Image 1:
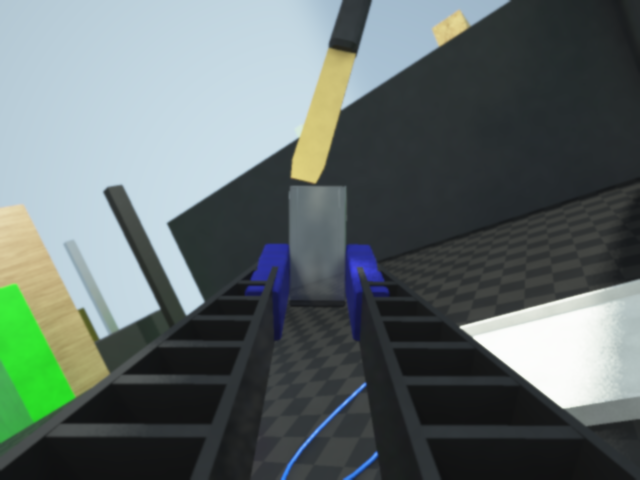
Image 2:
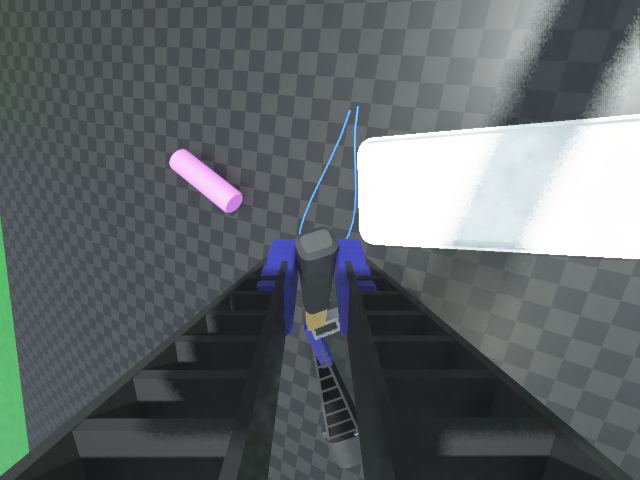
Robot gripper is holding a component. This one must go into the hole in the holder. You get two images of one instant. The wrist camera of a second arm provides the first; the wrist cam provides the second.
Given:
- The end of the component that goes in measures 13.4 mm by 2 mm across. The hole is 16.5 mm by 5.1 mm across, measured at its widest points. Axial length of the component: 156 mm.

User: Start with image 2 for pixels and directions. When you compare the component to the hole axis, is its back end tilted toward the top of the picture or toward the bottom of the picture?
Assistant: up
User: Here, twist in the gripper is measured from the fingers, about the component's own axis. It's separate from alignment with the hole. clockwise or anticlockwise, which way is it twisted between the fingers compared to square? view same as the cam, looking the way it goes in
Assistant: anticlockwise
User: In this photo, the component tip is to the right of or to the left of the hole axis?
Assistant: left
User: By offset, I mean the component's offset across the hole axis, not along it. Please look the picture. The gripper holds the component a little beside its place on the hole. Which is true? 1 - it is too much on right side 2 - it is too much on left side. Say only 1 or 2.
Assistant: 2
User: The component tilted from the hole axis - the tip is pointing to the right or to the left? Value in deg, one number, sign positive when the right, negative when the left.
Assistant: -5
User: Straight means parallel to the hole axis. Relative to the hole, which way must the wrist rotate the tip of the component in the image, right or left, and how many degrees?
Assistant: Right, 5 degrees
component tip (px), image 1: x=303, y=180
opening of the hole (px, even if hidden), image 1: x=318, y=187
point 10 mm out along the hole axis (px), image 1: x=318, y=162
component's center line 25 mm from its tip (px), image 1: x=318, y=131
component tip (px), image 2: x=316, y=328
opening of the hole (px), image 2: x=325, y=328
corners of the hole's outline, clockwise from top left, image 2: x=314, y=329, x=334, y=321, x=337, y=328, x=316, y=335
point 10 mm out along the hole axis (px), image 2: x=324, y=332
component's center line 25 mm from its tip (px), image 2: x=316, y=321
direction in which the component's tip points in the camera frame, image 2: [-0.01, 0.42, 0.91]
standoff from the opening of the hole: 3.2 mm
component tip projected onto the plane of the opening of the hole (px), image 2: x=316, y=327
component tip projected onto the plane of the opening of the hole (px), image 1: x=303, y=188
